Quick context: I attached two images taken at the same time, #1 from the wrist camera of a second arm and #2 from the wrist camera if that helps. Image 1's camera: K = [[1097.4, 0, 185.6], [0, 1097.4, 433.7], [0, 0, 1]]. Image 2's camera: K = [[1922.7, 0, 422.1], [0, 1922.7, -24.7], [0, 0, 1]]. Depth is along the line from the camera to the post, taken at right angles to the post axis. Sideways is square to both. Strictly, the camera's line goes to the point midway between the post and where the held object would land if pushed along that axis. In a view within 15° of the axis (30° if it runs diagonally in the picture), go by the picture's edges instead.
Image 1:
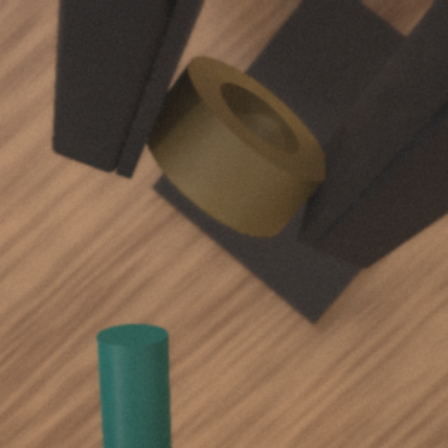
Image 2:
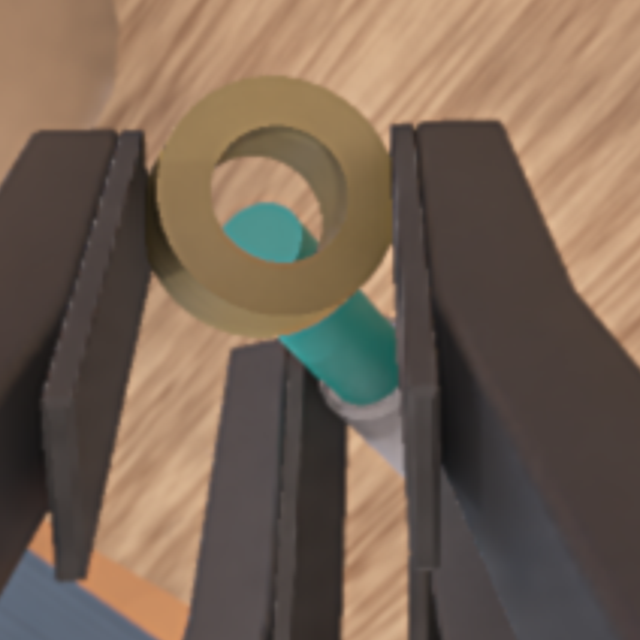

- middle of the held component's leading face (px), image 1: (213, 177)
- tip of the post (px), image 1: (132, 334)
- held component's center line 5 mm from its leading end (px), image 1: (246, 135)
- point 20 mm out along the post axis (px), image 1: (124, 138)
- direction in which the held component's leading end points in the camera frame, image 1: [-0.58, 0.62, 0.53]
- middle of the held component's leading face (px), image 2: (256, 221)
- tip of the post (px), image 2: (256, 245)
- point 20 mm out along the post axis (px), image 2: (135, 116)
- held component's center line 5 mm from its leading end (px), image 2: (273, 201)
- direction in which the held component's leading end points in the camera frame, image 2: [-0.29, 0.36, 0.88]
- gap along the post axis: 17.7 mm
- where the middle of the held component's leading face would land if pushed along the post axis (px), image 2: (358, 332)
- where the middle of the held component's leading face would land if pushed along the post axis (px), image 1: (215, 361)
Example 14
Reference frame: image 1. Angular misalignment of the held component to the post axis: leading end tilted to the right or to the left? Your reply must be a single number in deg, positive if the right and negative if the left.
-36
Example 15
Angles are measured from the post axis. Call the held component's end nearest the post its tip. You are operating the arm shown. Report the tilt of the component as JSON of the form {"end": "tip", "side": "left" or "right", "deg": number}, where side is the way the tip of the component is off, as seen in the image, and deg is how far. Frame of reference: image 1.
{"end": "tip", "side": "left", "deg": 36}
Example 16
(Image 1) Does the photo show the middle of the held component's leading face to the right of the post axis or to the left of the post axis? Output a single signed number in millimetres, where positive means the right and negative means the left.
8.2
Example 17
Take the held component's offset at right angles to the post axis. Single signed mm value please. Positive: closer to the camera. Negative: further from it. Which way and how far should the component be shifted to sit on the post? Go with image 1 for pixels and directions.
-9.2
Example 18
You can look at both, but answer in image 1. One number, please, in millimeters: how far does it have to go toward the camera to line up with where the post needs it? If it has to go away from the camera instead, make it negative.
-9.2 mm
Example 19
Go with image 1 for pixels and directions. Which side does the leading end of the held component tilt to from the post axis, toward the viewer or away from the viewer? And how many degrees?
19° away
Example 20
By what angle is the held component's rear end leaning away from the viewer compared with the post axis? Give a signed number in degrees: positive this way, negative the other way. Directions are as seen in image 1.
-19
